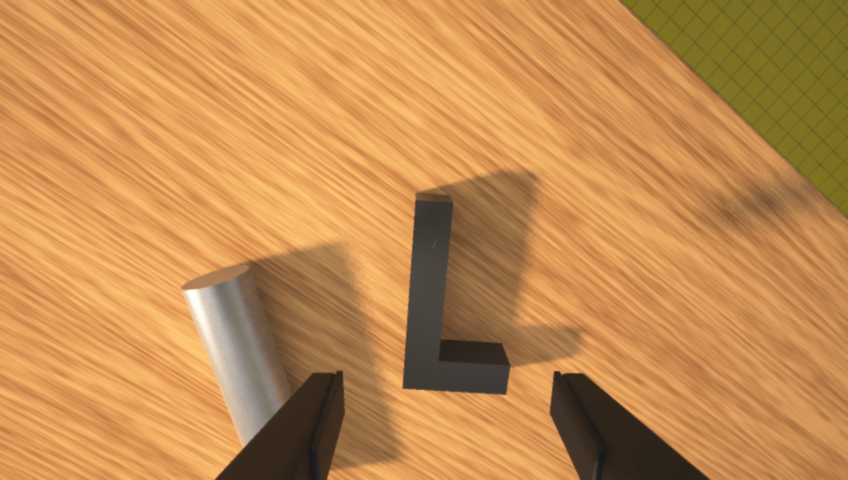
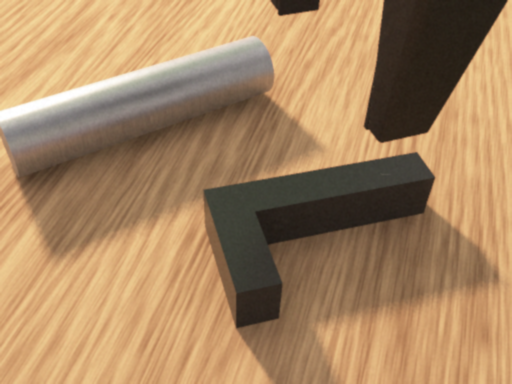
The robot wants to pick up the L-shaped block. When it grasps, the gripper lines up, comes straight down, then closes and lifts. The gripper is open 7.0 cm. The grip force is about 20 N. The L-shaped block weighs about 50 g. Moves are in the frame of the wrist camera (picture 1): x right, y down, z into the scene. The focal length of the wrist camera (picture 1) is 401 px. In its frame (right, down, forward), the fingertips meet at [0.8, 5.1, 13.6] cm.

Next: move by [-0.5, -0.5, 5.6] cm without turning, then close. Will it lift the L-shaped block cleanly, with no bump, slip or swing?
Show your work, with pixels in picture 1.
Open fingertips: [356, 336] and [503, 337]
Their height above the table: 3.3 cm
Way in: clear.
Between the pads: nothing. They close 1.0 cm short of it.
Answer: No
